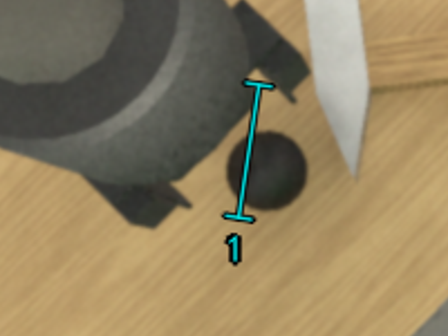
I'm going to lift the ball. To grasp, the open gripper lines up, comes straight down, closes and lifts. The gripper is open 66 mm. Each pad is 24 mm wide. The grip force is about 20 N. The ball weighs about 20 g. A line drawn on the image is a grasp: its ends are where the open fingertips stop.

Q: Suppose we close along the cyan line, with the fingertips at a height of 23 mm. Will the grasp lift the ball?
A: Yes
